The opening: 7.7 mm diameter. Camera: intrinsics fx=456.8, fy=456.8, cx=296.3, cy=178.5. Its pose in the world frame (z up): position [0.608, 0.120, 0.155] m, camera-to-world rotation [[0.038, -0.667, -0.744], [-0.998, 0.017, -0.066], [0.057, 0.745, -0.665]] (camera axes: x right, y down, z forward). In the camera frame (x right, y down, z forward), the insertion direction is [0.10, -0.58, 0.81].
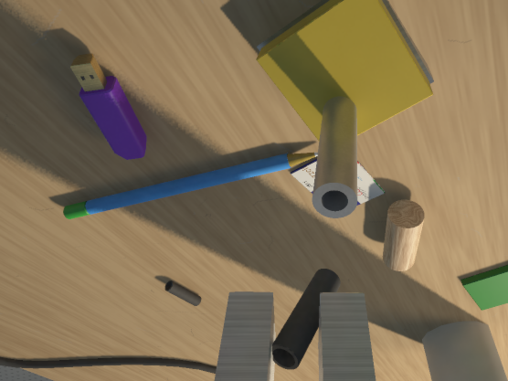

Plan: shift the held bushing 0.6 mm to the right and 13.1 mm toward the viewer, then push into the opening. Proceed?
Not yet. Tilt the held bushing's back end 18 degrees to the right and 6 degrees away from the viewer, pivoting on its leading end. Then make that move, and guide it straight in.

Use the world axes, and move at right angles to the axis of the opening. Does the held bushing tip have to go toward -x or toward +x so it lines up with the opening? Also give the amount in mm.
+x, 12.8 mm

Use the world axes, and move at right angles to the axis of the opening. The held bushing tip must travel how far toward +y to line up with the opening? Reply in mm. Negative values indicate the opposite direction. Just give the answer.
-0.3

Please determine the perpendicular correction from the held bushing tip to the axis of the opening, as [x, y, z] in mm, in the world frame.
[12.8, -0.3, -2.8]

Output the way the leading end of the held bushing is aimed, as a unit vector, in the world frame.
[-0.29, -0.46, -0.84]
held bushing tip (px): [327, 279]
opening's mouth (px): [334, 200]
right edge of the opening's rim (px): [348, 201]
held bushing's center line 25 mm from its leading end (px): [289, 347]
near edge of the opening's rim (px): [335, 190]
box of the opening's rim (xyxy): [321, 190, 348, 211]
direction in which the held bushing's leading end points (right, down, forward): [0.40, -0.44, 0.80]
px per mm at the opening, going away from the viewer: 2.7
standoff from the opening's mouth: 18.1 mm
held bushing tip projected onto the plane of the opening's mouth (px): [330, 234]
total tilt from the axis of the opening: 19 degrees
